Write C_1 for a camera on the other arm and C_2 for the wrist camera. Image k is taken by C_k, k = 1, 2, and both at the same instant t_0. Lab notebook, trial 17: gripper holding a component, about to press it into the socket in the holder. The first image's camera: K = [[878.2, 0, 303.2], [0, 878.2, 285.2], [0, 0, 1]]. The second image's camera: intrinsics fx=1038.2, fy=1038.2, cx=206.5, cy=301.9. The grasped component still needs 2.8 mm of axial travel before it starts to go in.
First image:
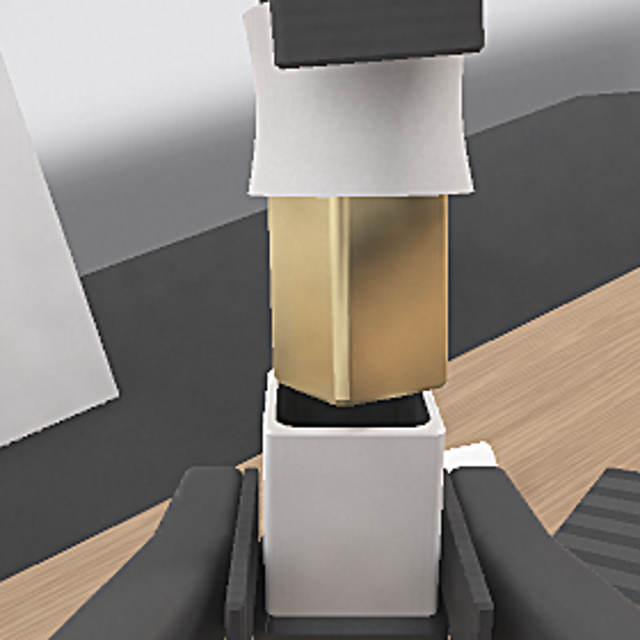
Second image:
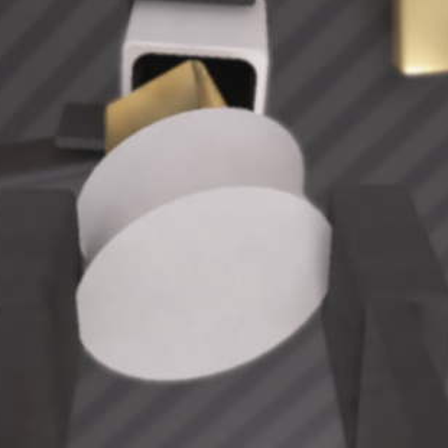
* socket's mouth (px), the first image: (350, 396)
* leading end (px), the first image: (358, 383)
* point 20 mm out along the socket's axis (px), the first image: (352, 242)
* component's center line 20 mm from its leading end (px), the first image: (356, 220)
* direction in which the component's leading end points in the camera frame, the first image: [0.02, 0.99, 0.14]
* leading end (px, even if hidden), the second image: (175, 126)
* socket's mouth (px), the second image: (192, 114)
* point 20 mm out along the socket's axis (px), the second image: (186, 176)
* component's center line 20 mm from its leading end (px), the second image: (186, 188)
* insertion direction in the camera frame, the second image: [0.03, -0.57, 0.82]
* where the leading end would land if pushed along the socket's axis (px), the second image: (176, 118)
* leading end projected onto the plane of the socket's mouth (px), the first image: (358, 403)

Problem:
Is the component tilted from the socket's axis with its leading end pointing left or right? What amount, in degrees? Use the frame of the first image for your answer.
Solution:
2° right

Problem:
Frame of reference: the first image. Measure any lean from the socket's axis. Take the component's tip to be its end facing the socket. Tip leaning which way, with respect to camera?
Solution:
Toward the camera.

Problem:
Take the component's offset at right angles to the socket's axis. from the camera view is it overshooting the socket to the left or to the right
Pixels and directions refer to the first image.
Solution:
to the right

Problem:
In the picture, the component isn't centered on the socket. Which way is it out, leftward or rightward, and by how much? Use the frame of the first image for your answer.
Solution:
Rightward, 1.1 mm

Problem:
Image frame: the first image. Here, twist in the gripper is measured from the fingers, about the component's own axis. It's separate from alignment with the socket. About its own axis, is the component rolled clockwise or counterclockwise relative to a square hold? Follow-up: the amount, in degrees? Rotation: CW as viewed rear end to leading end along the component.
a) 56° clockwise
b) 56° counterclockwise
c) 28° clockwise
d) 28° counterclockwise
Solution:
d

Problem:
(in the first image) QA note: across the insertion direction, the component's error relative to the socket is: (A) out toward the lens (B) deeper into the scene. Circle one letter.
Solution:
A

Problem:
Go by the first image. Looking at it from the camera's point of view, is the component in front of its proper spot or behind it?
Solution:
front

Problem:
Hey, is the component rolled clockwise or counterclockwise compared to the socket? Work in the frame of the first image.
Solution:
counterclockwise
